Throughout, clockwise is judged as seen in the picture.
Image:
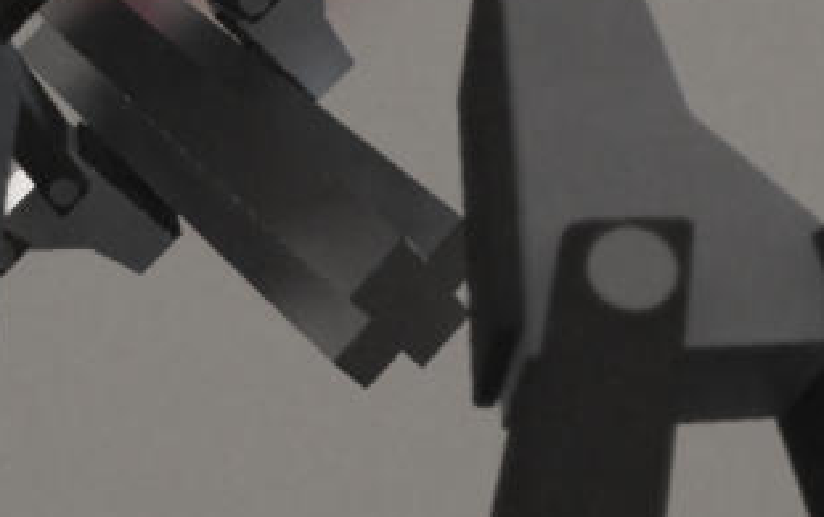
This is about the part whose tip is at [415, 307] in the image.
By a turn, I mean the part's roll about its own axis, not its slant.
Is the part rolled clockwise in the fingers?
Yes
